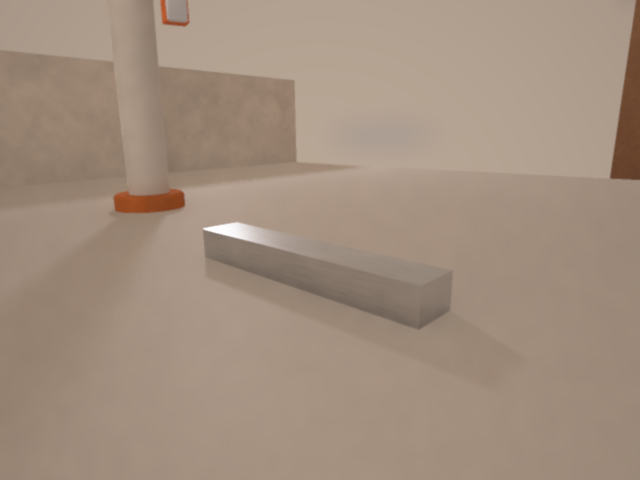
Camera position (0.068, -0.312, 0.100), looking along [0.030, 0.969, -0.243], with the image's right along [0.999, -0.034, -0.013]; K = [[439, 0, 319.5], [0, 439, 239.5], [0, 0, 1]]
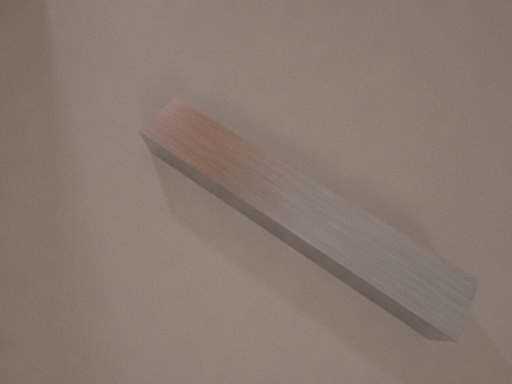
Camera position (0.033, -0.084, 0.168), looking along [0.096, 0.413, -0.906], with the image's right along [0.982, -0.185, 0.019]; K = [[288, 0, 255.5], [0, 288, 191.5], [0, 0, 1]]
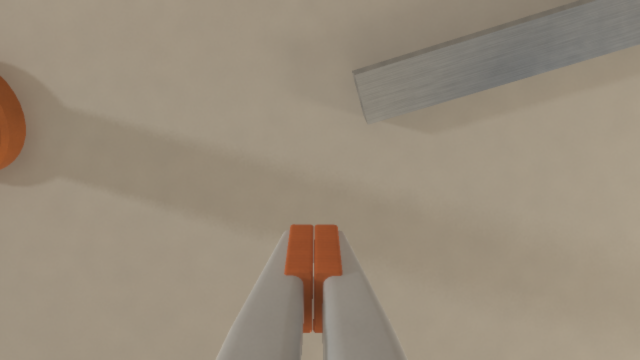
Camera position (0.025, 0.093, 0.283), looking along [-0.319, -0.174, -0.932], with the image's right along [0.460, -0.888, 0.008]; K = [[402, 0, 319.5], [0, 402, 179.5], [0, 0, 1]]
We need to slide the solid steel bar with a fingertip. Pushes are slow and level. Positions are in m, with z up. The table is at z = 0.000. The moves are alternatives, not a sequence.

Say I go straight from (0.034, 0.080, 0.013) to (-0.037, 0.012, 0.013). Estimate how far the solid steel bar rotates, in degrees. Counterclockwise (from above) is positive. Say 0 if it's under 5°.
30

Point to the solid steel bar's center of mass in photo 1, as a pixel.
(304, 262)

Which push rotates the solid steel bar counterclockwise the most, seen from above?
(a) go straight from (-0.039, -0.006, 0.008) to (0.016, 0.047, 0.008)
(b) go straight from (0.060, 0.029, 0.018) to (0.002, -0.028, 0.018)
(b)

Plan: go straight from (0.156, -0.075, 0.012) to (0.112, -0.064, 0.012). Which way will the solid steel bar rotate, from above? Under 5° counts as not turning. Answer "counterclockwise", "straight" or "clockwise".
clockwise
